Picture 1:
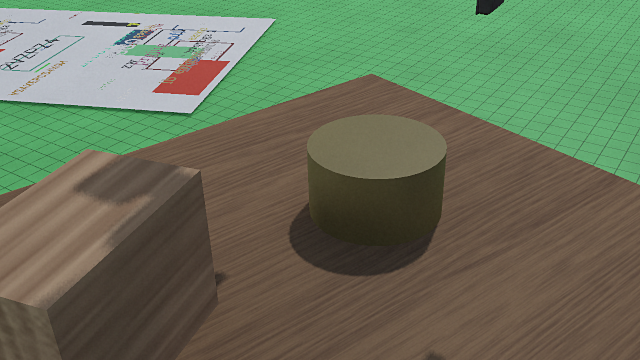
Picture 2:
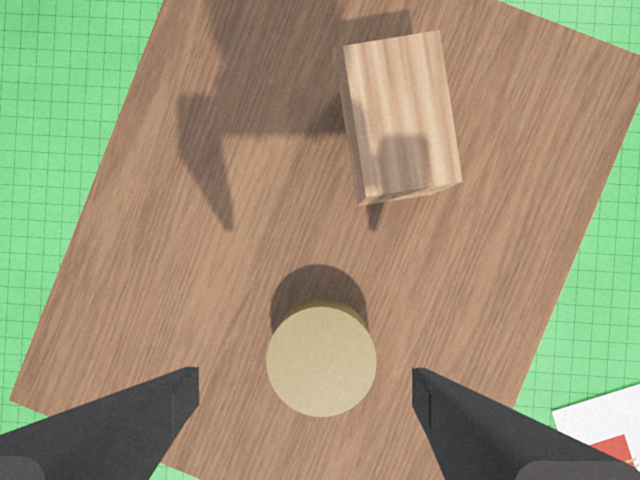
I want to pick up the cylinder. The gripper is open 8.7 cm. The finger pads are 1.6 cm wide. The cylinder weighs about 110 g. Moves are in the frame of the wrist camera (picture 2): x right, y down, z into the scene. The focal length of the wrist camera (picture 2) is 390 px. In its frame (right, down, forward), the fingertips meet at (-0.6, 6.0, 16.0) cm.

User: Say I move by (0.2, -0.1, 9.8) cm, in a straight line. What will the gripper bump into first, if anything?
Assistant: Nothing
